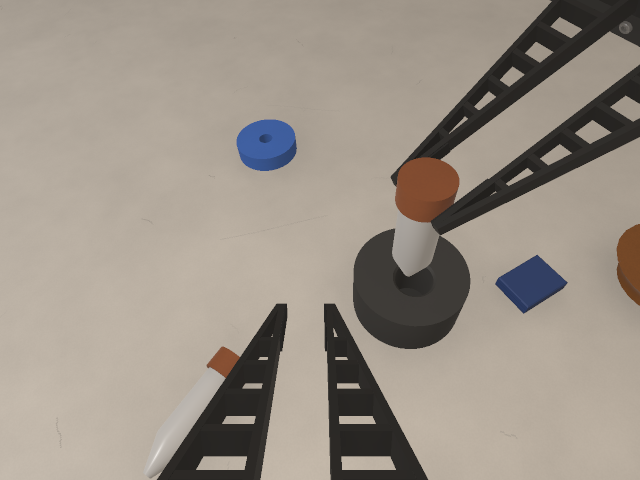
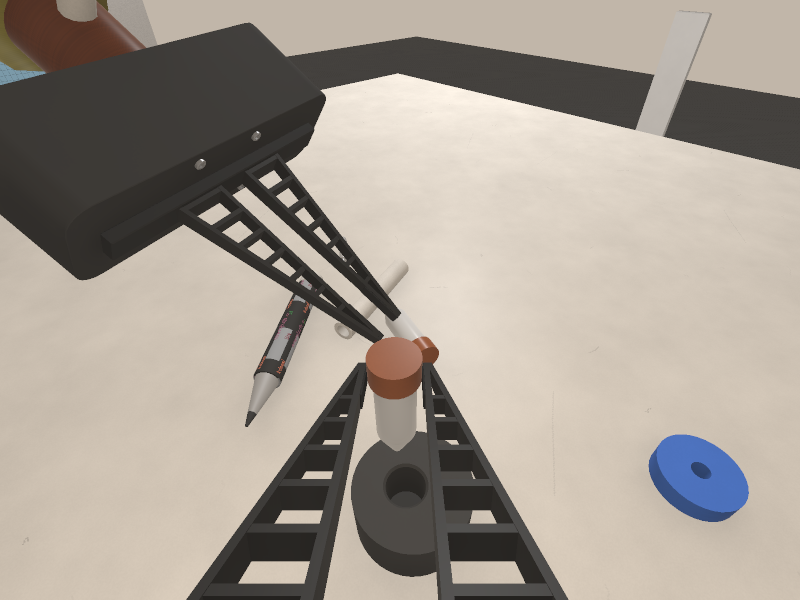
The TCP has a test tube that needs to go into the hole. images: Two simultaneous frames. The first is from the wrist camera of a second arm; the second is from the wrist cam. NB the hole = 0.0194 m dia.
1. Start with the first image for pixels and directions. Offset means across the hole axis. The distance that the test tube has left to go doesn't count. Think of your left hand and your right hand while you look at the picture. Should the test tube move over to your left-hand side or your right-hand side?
It should move over to the right-hand side.

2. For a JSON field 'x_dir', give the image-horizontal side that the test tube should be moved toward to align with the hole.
right

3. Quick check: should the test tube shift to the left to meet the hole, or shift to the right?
It should shift to the right.

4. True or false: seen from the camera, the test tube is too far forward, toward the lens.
True
